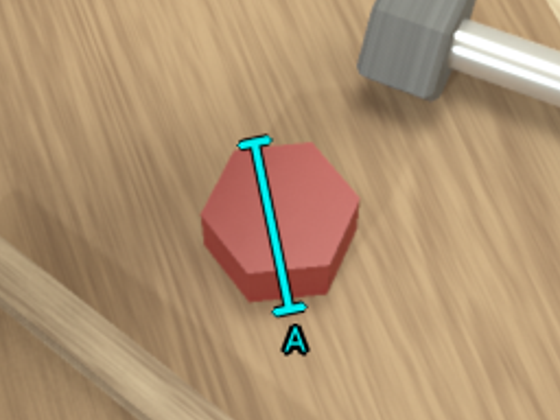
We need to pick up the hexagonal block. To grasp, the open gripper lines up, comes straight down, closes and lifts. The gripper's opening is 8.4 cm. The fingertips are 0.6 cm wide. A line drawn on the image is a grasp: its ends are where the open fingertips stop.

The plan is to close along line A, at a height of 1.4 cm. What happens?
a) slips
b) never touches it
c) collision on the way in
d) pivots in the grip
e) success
e
